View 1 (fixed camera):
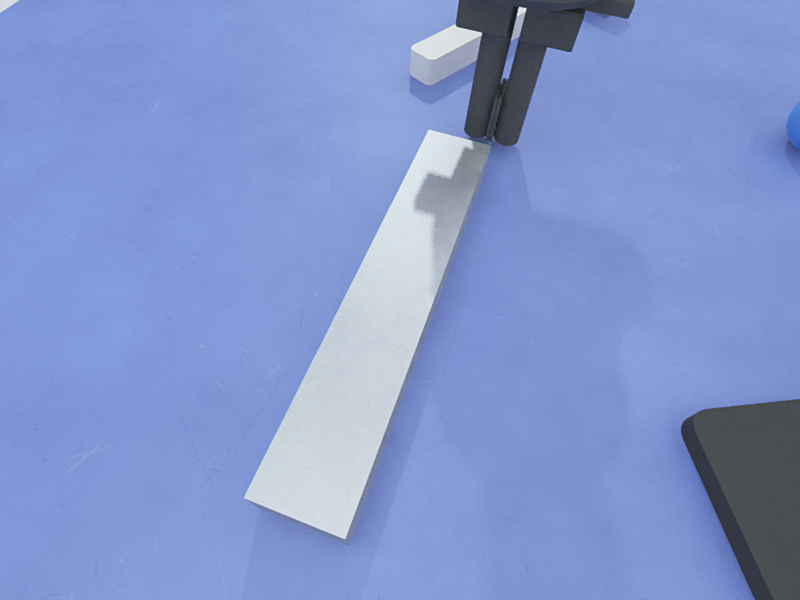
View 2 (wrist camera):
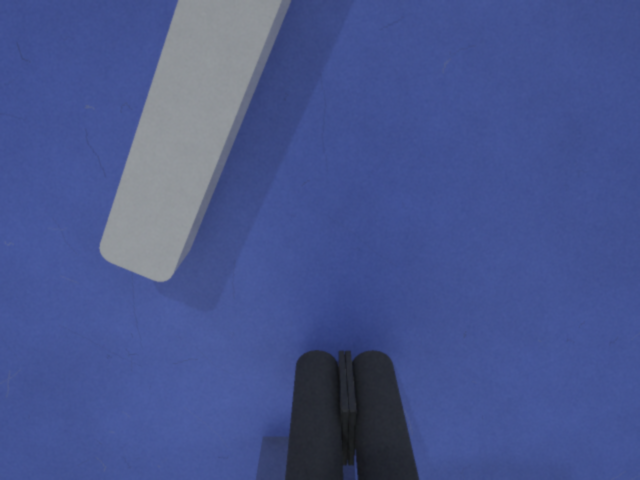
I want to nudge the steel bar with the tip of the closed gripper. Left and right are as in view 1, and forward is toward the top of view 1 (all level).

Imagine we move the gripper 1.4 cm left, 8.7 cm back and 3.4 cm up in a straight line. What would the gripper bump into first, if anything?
The steel bar
